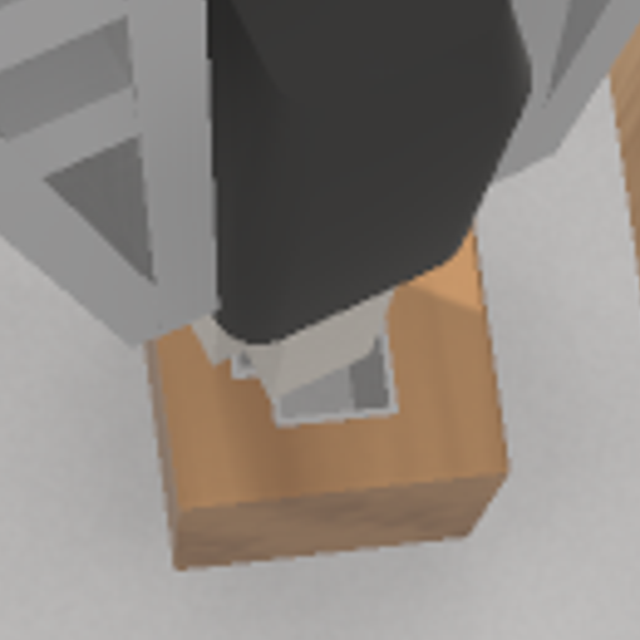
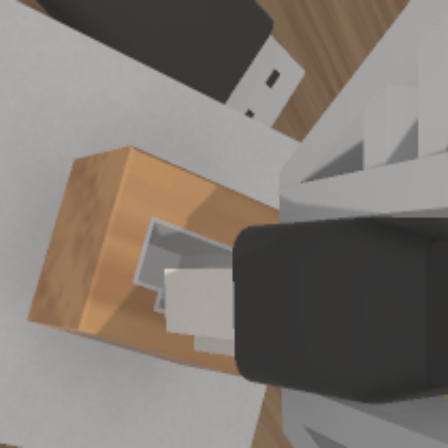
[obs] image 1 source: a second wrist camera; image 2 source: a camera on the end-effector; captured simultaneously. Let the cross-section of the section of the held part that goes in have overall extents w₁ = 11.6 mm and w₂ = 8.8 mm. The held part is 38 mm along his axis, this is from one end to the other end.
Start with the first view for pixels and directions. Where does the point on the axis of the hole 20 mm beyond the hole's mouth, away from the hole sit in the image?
(357, 188)
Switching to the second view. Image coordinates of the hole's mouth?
(191, 267)
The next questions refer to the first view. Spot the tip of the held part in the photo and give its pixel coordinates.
(276, 291)
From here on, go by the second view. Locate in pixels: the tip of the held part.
(212, 298)
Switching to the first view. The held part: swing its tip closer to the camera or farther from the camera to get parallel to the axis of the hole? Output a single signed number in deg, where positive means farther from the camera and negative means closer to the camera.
0
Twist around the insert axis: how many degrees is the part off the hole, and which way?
19°, counterclockwise
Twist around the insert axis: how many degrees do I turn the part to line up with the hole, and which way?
19°, clockwise
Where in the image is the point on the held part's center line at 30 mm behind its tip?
(330, 54)
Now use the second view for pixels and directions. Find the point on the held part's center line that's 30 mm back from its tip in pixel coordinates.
(398, 307)
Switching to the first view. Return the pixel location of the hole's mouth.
(323, 320)
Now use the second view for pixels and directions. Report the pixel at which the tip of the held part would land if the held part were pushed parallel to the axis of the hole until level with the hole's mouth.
(184, 296)
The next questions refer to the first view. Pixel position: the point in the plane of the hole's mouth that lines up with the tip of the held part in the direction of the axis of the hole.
(269, 329)
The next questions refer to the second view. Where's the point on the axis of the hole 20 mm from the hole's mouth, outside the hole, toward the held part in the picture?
(289, 268)
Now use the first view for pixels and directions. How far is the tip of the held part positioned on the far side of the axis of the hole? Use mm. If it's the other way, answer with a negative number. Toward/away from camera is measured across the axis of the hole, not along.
-1.3
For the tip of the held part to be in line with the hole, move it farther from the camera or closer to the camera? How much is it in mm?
Farther, 1.3 mm
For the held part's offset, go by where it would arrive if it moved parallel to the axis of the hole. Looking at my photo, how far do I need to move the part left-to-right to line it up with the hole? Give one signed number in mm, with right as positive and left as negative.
+3.2 mm
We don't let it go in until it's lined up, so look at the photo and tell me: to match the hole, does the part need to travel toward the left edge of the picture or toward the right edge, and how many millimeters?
Toward the right edge, 3.2 mm
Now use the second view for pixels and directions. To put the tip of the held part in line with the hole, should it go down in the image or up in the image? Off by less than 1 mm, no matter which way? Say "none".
Up
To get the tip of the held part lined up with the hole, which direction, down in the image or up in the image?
Up
